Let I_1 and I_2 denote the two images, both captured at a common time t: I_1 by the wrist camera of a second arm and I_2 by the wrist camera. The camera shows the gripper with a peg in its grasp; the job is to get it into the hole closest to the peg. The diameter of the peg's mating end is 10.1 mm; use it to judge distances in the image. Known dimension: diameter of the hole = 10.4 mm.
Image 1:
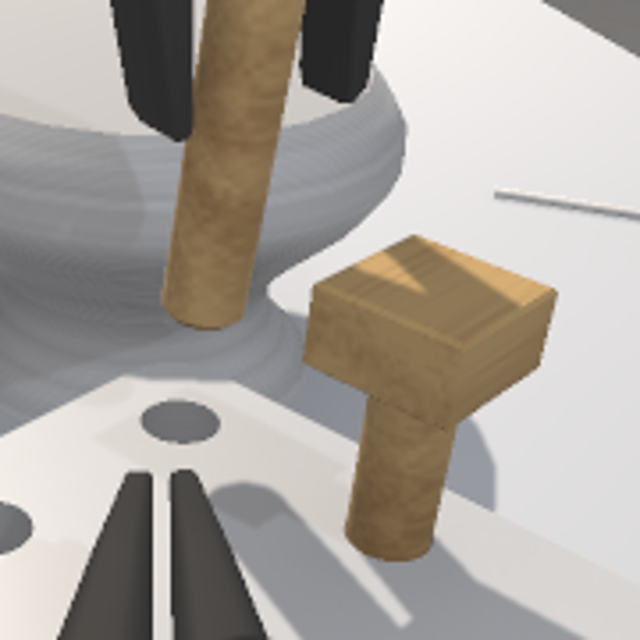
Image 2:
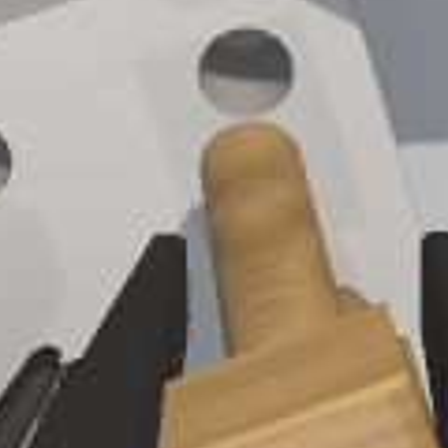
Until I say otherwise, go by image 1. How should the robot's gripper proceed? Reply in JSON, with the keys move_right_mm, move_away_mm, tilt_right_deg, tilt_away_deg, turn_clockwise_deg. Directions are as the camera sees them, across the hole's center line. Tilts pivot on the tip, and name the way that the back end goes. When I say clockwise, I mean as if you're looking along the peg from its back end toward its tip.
{"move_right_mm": -1.6, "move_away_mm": 2.6, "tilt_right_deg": -5, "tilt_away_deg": 1, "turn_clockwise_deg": 0}
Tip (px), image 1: (201, 315)
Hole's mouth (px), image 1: (180, 421)
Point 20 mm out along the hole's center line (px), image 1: (189, 281)
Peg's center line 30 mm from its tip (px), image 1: (244, 66)
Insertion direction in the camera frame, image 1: [-0.06, 0.80, 0.60]
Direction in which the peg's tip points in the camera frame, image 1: [-0.14, 0.78, 0.61]
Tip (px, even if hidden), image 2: (249, 160)
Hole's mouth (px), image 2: (246, 73)
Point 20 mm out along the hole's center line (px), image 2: (250, 143)
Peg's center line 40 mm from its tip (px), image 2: (297, 393)
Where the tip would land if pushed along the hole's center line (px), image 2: (245, 99)
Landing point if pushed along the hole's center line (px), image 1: (192, 433)
